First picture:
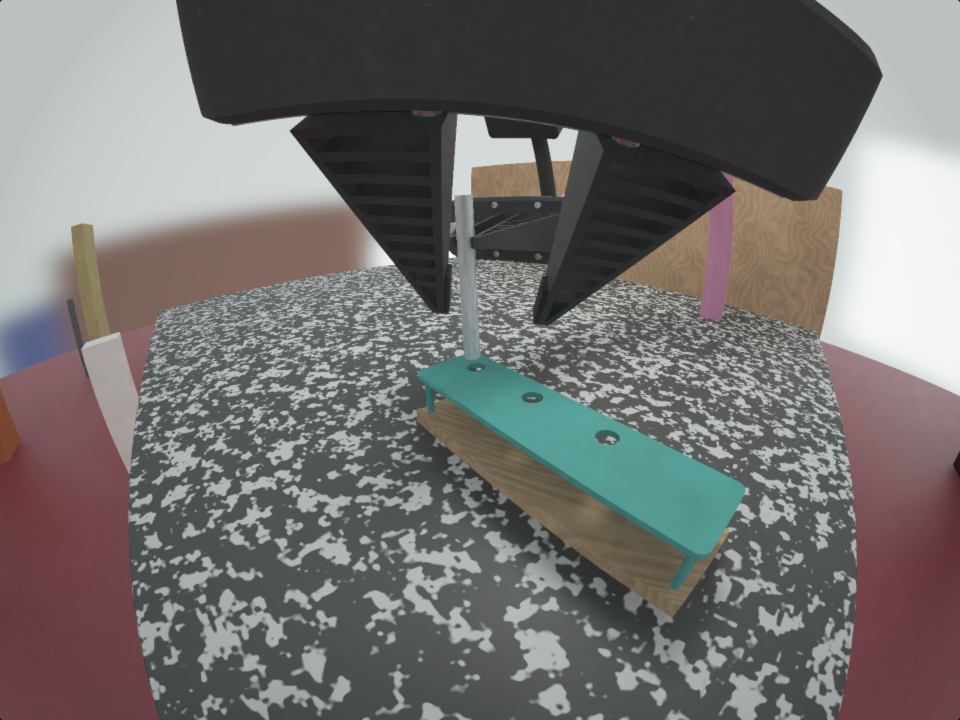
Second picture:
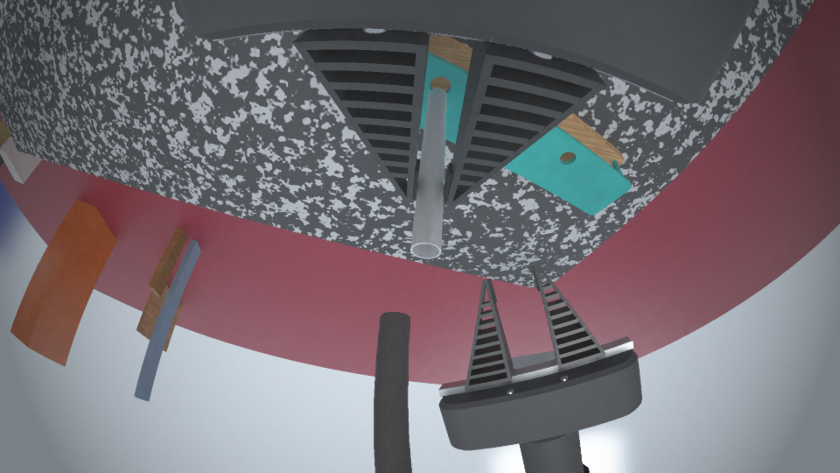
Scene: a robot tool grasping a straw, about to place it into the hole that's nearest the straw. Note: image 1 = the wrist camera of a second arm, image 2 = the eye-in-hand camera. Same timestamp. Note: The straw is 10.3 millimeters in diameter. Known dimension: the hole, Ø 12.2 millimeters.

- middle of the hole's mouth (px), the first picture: (476, 367)
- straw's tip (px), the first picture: (472, 356)
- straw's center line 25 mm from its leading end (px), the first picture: (470, 319)
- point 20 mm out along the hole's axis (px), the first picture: (474, 338)
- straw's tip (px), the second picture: (437, 95)
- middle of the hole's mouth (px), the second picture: (440, 86)
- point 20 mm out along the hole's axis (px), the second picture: (439, 103)
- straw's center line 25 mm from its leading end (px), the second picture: (435, 120)
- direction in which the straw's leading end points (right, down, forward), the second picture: [0.08, -0.83, 0.56]
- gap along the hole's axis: 8.2 mm
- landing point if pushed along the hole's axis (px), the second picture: (438, 88)
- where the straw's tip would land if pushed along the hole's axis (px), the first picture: (473, 368)
